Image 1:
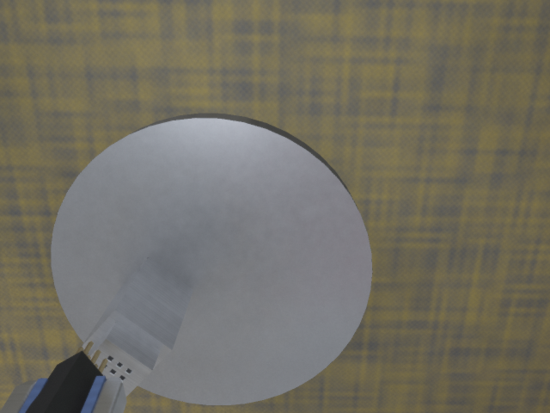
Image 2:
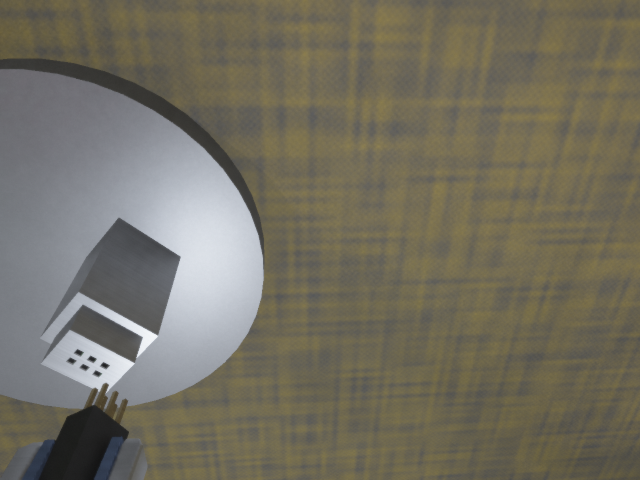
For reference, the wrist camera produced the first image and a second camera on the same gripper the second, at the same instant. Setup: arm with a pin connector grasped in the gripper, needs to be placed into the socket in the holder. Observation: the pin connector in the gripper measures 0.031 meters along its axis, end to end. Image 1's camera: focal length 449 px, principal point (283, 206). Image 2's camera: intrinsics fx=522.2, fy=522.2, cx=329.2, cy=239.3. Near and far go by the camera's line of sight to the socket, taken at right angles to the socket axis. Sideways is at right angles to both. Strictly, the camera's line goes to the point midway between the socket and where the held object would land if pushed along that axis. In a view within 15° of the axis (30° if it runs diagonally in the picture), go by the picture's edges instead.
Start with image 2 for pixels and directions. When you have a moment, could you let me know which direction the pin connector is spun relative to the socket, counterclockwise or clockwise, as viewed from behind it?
Clockwise
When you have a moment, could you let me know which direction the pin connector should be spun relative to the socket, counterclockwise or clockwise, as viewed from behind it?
Counterclockwise
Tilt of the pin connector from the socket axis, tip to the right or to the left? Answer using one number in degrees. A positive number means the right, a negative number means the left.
1.8
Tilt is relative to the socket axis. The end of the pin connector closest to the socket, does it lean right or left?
It leans right.
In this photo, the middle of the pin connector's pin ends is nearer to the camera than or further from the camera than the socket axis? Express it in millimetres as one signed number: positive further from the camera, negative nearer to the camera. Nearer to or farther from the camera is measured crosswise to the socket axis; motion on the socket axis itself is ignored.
3.7
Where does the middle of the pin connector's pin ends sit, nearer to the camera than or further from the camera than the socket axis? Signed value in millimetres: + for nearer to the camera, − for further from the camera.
-3.7
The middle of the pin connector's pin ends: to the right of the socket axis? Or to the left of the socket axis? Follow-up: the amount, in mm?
5.6 mm right
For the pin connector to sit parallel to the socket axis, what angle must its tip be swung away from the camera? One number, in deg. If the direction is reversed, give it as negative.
4.1
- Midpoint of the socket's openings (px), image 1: (116, 368)
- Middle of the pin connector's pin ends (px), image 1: (93, 354)
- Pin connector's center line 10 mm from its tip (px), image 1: (76, 385)
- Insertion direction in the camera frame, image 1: [-0.01, -0.33, 0.94]
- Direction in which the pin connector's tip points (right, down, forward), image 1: [-0.07, -0.28, 0.96]
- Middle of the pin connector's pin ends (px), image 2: (110, 394)
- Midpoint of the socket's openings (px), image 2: (88, 363)
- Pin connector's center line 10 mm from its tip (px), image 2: (91, 443)
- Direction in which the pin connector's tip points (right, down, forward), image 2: [-0.03, -0.56, 0.83]
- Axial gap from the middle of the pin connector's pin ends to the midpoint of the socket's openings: 2.3 mm
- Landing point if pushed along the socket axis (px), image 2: (113, 385)
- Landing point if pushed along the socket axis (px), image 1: (97, 347)
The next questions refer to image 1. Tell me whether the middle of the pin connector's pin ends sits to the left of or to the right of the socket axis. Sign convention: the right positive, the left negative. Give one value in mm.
-5.8
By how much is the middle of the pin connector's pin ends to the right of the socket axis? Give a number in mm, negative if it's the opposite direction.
-5.8
